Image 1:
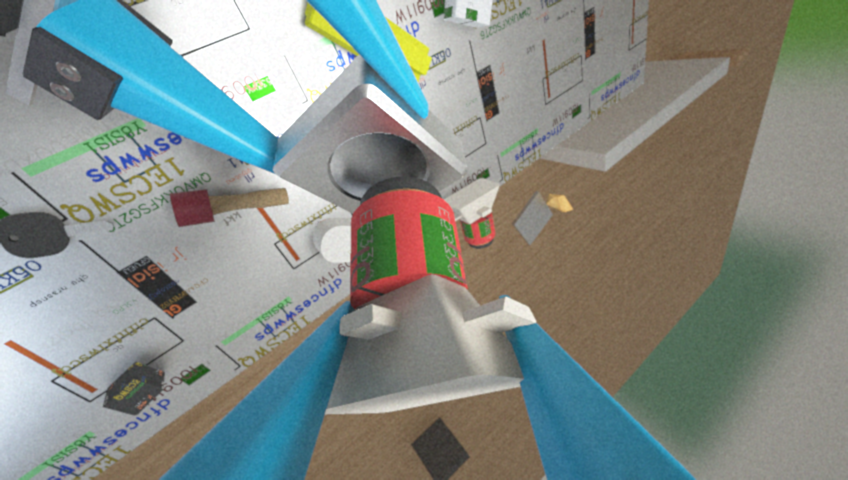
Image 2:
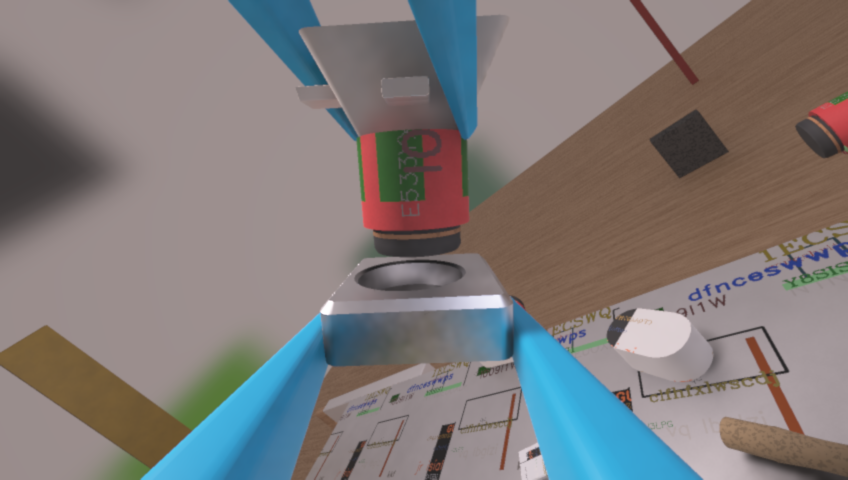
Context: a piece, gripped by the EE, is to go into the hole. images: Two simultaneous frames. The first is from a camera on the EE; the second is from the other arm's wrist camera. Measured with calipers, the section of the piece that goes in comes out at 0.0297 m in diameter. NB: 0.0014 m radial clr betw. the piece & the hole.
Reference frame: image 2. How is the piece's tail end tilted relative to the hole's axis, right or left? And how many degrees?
0°
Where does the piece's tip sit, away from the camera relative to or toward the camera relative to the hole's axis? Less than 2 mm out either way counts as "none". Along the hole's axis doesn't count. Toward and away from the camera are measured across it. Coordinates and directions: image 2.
Away
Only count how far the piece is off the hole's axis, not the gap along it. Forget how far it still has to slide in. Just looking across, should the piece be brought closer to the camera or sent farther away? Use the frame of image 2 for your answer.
closer
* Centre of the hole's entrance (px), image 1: [379, 172]
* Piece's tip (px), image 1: [401, 203]
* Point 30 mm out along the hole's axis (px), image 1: [383, 248]
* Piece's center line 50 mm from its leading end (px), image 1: [413, 342]
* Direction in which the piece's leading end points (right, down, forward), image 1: [-0.10, -0.85, 0.51]
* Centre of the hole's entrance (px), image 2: [410, 272]
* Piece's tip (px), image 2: [417, 247]
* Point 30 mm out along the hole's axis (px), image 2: [404, 175]
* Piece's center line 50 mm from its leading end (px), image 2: [409, 94]
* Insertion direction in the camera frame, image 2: [0.05, 0.98, 0.18]
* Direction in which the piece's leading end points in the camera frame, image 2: [0.05, 0.98, 0.18]
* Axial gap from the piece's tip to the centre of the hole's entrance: 5 mm
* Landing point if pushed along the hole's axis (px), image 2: [418, 262]
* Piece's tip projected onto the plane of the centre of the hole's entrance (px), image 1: [400, 191]
